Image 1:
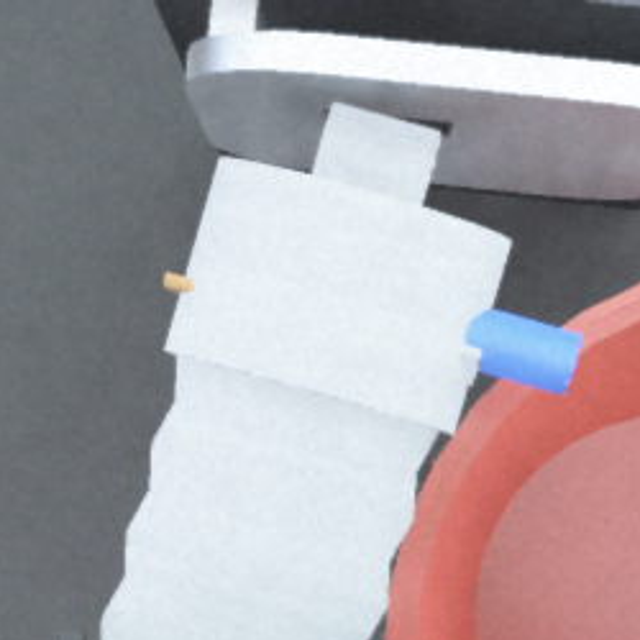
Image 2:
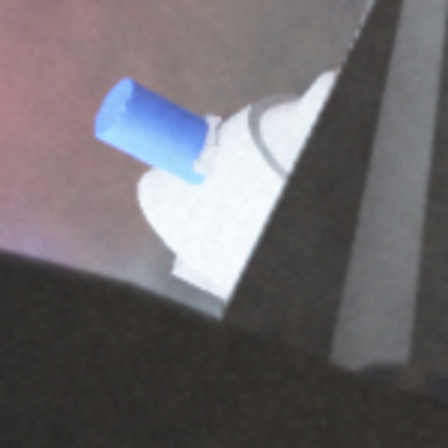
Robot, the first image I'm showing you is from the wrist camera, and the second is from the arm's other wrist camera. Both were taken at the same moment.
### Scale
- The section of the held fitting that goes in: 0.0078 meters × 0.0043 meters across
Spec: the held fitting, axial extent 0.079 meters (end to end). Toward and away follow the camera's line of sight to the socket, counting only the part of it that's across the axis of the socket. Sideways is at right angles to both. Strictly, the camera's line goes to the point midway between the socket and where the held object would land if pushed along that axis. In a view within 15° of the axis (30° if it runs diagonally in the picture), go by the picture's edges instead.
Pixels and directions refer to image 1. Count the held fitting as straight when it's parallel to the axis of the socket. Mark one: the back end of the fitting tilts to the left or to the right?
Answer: left
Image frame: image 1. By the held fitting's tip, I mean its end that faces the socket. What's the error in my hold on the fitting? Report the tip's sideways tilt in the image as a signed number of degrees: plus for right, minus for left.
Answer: 10°
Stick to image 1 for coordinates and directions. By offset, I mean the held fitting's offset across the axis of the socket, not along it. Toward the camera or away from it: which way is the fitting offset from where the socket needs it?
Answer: Toward
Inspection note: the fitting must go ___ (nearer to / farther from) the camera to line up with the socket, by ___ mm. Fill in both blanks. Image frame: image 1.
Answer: Farther from, 7.0 mm
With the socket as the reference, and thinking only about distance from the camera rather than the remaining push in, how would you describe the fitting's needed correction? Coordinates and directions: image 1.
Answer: Further from the camera
